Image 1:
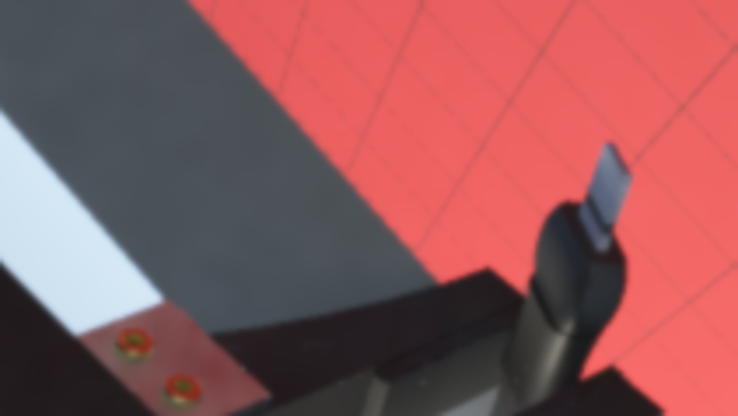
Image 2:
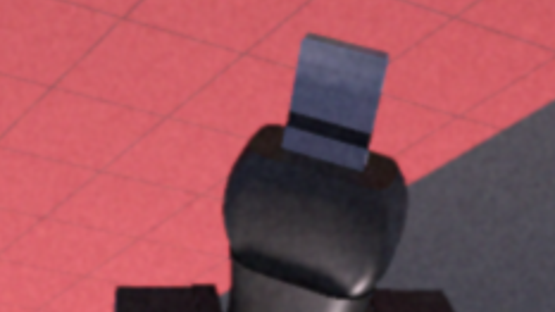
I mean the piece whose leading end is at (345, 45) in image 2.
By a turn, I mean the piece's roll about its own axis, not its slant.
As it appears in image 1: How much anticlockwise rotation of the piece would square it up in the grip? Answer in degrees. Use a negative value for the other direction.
29
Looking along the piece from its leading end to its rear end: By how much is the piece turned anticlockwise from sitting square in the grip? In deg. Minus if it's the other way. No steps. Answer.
-29
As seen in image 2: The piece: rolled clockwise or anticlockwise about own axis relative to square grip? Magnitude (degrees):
clockwise, 29°
